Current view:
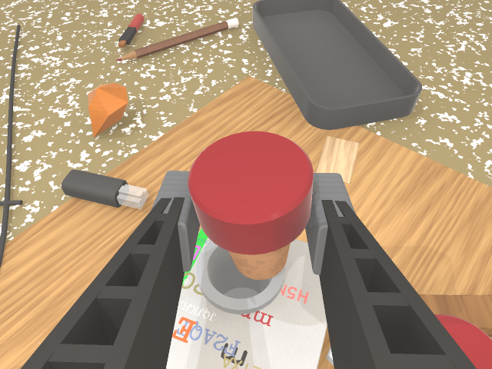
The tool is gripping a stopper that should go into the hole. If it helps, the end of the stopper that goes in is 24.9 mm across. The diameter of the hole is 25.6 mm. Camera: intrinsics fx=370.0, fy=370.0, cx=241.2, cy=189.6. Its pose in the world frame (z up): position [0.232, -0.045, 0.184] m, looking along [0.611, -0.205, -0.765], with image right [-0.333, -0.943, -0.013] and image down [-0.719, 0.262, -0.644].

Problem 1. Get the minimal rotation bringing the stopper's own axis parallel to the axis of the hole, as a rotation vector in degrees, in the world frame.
[5, -2, 0]
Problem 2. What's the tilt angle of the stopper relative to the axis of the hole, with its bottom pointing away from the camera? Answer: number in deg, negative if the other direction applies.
-0.3
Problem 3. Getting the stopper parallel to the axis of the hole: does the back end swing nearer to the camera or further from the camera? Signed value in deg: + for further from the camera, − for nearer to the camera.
-0.3
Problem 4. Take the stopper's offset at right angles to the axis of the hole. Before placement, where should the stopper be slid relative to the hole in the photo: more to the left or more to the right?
It should be slid more to the left.
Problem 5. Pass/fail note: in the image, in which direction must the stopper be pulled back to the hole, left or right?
Left
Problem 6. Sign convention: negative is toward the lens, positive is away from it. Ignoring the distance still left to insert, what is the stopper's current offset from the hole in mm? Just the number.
1.0
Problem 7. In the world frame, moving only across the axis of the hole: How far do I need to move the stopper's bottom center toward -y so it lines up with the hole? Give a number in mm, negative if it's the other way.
-7.3
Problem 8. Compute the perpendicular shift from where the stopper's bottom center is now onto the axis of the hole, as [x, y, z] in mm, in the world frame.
[1.7, 7.3, 0.0]
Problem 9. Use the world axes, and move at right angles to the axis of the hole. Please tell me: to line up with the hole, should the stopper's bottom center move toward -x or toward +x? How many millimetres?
+x, 1.7 mm
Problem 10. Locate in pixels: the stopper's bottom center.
x=260, y=255
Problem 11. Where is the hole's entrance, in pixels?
x=240, y=266
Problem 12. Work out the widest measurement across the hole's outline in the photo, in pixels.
67 px
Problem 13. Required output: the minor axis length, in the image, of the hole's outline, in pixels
60 px
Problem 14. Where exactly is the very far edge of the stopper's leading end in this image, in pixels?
x=260, y=233
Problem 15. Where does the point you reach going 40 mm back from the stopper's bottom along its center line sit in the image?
x=251, y=184
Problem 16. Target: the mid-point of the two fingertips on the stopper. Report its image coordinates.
x=252, y=194
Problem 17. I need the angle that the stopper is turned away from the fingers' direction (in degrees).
73.2°
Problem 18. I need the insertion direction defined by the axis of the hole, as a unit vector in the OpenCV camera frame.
[0.01, 0.64, 0.76]
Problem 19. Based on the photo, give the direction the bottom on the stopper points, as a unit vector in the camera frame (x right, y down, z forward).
[0.10, 0.65, 0.76]
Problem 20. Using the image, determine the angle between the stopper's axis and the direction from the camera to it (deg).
30.5°
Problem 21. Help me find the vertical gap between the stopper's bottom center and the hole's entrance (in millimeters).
7.2 mm
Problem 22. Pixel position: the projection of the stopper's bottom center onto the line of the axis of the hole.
x=240, y=257
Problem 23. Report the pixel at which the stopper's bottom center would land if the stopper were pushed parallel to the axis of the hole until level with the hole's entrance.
x=259, y=264
